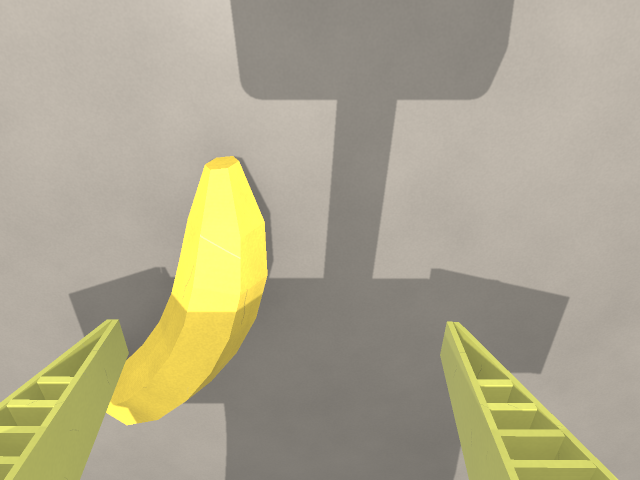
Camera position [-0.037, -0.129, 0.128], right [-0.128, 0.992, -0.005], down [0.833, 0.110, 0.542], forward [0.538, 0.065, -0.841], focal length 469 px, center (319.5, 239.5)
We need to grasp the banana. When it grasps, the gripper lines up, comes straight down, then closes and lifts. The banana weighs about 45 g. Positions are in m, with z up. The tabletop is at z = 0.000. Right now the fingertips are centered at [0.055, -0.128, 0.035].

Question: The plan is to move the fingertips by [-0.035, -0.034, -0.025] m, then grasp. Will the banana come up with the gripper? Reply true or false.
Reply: false

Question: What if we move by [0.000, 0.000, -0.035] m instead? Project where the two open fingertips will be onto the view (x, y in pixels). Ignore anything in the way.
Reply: [161, 261] and [420, 263]

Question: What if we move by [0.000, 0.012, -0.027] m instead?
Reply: [190, 279] and [460, 281]
